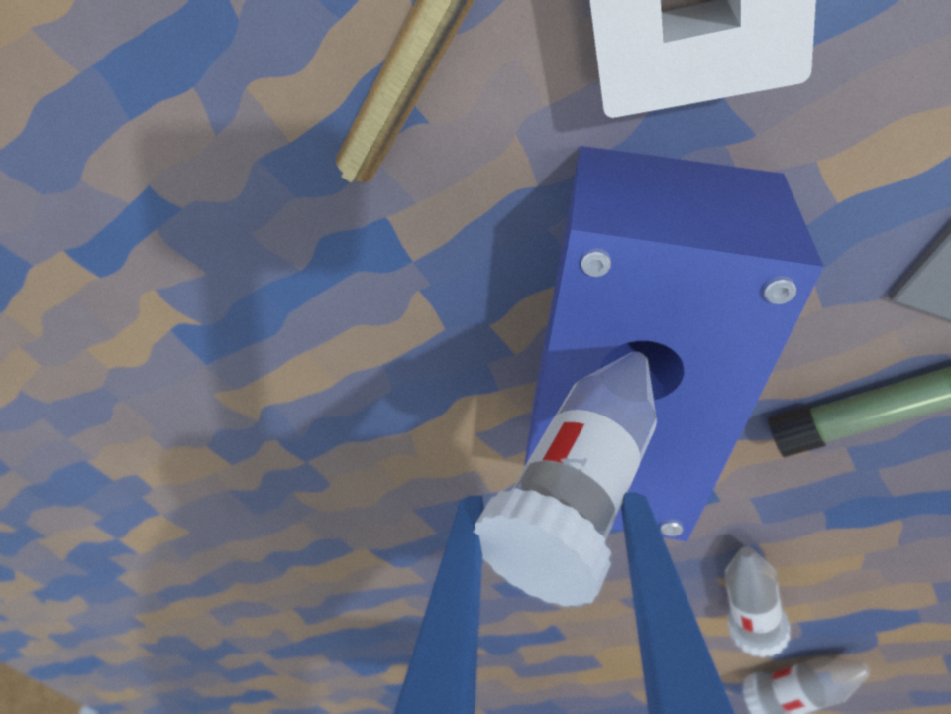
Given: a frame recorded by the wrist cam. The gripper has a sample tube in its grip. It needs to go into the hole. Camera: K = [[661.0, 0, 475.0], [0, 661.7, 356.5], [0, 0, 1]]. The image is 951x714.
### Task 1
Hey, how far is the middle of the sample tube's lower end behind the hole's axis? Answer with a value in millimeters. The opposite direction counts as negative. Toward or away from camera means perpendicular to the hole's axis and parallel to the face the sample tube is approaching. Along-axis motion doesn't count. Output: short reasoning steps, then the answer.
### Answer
Leading end at [637, 360], hole at [641, 372]
Gap along the axis ≈ 5.4 mm
Pushed straight in, it lands at [636, 342]
Its miss has a component of 30.3 px toward the viewer
Scale that way ≈ 3.86 px/mm
Offset = 30.3 / 3.86 = 7.8 mm
Final answer: -7.8
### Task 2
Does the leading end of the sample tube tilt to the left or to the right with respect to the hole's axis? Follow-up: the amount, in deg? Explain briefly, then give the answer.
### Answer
Leading end at [637, 360]
30 mm back along its center line: [577, 475]
If it were straight, that would be at [641, 484]
The difference has a component of 63.5 px to the left
At about 6.45 px/mm, that's 63.5 / 6.45 = 9.8 mm
Its rear end leans asin(9.8 / 30) = 19° that way, so its leading end points to the right
Final answer: right, 19 degrees
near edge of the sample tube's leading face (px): [637, 351]
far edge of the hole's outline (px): [642, 401]
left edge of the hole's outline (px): [600, 373]
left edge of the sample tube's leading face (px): [627, 358]
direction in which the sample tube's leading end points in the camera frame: [0.47, -0.62, 0.63]
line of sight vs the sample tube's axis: 44 degrees
